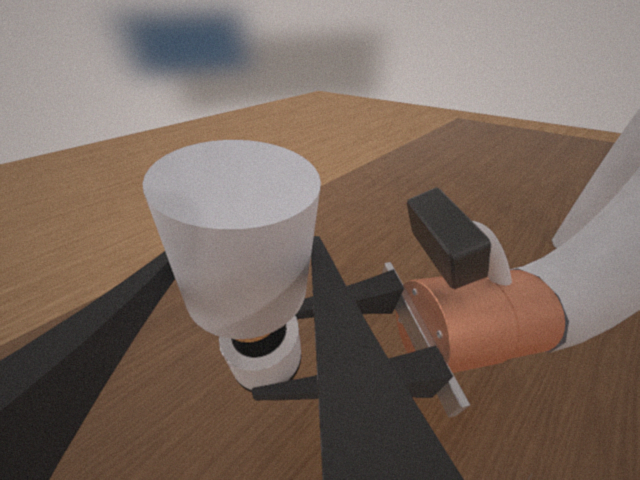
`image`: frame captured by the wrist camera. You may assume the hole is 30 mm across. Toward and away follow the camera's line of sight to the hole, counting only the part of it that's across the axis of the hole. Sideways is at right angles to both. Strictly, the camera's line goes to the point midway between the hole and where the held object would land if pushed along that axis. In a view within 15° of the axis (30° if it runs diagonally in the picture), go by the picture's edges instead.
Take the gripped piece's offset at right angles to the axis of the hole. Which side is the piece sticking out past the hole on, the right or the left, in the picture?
left
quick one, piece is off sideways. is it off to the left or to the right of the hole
to the left
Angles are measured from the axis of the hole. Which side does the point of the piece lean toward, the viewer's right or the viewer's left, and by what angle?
The viewer's left, 7°
